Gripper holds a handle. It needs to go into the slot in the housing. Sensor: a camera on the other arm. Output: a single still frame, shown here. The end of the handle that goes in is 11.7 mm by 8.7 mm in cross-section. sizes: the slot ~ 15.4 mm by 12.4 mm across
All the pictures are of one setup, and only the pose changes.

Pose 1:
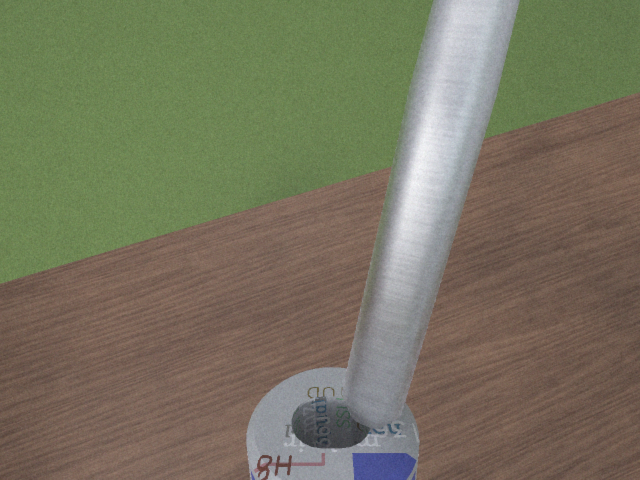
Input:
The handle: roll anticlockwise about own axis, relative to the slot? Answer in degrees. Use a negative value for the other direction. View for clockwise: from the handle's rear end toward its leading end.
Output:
-17

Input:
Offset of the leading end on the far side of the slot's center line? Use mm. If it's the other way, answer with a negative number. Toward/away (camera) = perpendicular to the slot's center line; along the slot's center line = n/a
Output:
0.7
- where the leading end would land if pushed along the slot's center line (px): (367, 418)
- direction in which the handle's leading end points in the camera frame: [-0.16, 0.94, 0.30]
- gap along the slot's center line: 0.8 mm

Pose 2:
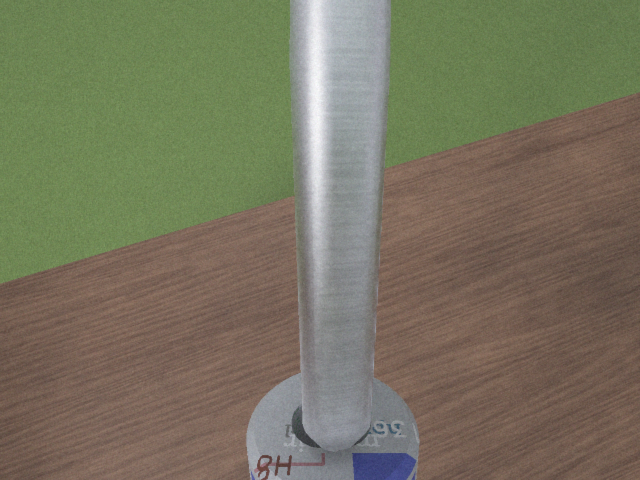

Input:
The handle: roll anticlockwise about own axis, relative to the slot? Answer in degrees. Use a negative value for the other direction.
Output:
11

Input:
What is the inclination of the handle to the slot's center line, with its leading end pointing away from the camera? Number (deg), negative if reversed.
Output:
2

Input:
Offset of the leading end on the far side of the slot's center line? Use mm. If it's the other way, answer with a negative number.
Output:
-5.7
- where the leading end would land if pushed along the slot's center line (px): (336, 446)
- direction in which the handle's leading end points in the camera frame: [0.01, 0.94, 0.33]
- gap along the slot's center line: 2.2 mm

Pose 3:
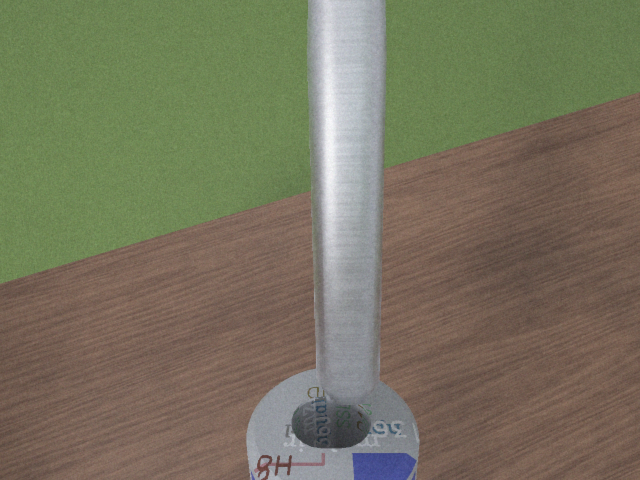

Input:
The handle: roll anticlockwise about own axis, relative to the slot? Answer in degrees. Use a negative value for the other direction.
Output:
0

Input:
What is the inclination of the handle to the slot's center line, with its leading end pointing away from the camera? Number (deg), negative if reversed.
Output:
-4

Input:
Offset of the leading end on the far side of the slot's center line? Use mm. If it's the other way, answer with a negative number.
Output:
0.2
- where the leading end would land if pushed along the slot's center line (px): (347, 419)
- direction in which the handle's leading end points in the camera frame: [0.02, 0.97, 0.23]
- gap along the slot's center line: 5.8 mm

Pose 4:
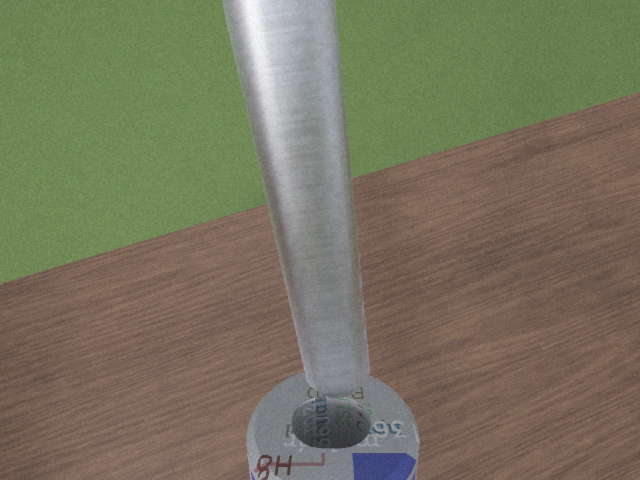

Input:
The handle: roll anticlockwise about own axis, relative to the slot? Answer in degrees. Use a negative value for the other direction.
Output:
4

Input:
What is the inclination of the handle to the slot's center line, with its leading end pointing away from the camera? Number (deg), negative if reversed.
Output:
10

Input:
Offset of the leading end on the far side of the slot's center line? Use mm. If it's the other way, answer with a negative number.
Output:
-0.1
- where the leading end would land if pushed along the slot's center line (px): (340, 420)
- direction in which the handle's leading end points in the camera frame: [0.13, 0.88, 0.46]
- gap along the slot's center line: 8.3 mm

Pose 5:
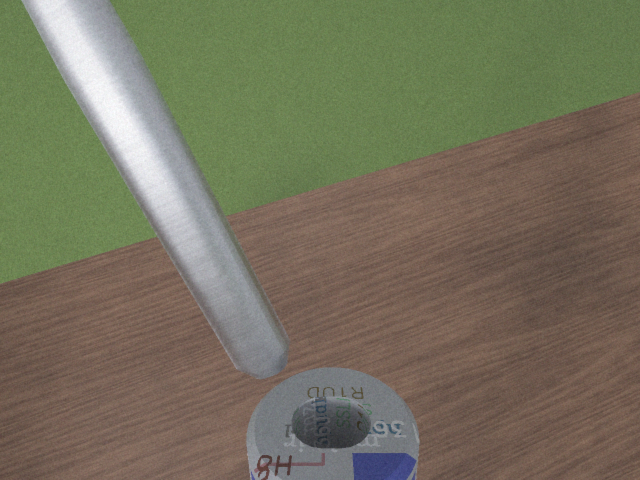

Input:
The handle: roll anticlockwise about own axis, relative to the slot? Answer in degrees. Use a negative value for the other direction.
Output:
0

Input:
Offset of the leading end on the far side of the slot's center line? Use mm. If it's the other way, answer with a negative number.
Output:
5.6
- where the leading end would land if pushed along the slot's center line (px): (274, 403)
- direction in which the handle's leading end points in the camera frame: [0.39, 0.88, 0.28]
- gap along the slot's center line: 8.7 mm

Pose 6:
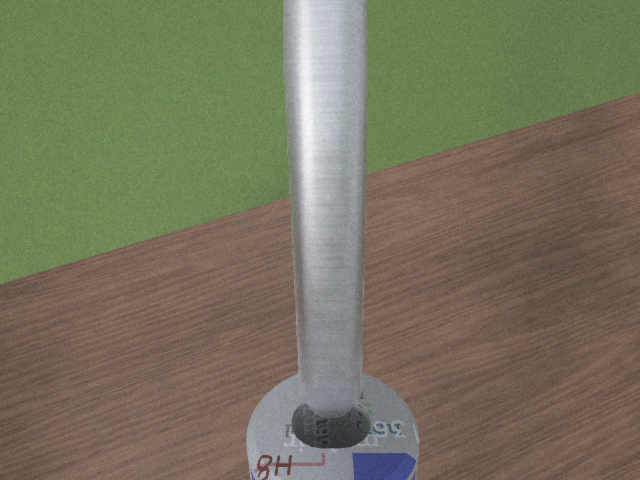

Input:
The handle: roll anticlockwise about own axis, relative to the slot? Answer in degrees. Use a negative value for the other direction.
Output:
0

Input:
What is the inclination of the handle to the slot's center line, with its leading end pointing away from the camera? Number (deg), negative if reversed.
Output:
0

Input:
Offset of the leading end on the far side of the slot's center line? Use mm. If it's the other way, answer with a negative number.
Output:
0.0
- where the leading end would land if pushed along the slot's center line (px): (331, 420)
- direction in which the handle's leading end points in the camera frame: [0.02, 0.95, 0.30]
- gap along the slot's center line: 3.2 mm

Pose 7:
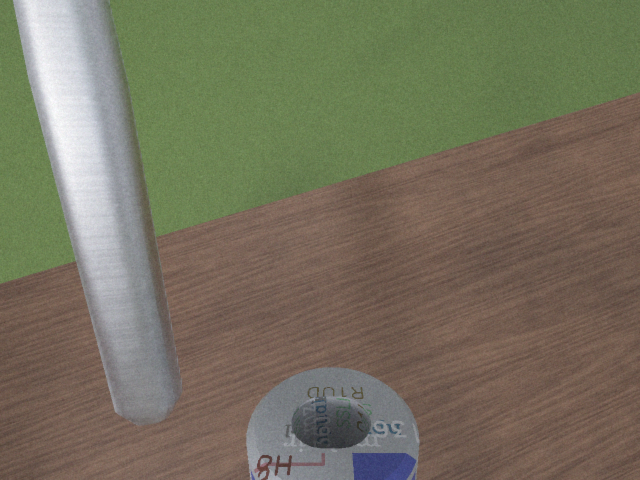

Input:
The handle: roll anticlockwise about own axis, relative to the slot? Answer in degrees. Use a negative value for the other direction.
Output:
13

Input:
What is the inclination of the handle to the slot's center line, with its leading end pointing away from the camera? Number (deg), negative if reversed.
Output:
0

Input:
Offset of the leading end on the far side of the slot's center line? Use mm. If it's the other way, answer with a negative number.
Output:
10.7
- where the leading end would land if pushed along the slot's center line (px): (155, 422)
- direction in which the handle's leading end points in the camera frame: [0.02, 0.95, 0.30]
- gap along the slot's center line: 2.2 mm

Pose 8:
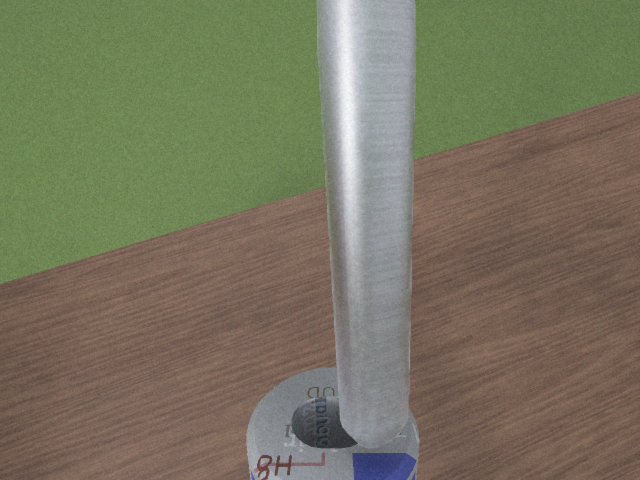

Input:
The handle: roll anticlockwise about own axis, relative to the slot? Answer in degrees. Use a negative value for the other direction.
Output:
23

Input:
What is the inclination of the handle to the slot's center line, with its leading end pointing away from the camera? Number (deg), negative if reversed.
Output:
1

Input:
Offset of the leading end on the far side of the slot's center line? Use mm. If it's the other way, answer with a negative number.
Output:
-5.9
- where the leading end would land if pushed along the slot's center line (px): (373, 449)
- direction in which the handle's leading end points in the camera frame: [0.06, 0.95, 0.31]
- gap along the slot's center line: 3.8 mm
